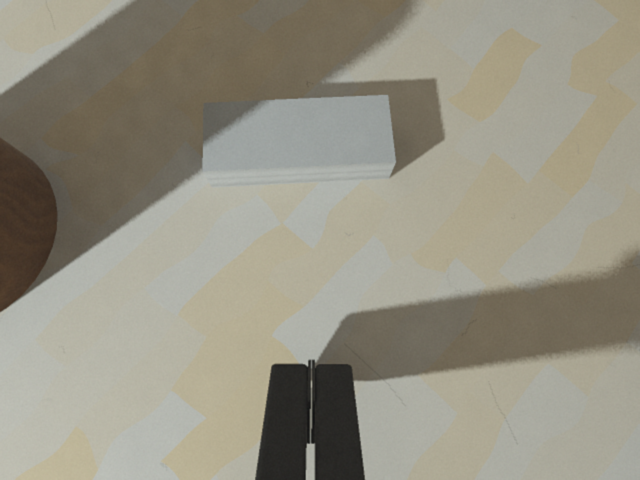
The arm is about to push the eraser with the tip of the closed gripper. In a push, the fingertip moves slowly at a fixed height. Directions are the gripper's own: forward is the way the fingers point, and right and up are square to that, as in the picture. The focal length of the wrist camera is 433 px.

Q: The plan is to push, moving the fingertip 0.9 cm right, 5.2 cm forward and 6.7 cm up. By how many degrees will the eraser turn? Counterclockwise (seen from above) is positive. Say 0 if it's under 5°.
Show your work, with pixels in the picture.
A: The push goes from [311, 379] to [341, 107].
In the picture, it goes mostly up.
The center of mass is at [298, 141].
The push's line passes right of the center of mass.
Pushing up, right of the center of mass, turns it counterclockwise.
Answer: 41

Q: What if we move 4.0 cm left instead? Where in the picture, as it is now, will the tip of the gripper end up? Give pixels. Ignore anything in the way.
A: [167, 378]
